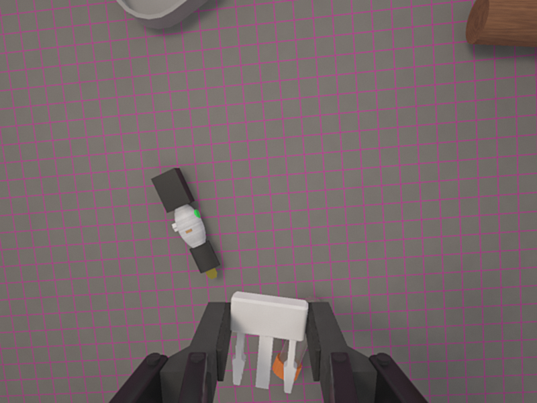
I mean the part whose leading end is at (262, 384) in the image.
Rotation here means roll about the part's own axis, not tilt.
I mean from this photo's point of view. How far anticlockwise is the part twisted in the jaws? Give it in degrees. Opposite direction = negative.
-7.2
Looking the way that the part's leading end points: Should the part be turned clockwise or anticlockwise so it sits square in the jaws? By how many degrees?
Anticlockwise, 7.2 degrees
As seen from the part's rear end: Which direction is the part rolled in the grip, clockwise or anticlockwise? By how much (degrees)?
Clockwise, 7.2 degrees
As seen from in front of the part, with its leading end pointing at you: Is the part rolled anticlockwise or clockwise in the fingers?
Anticlockwise
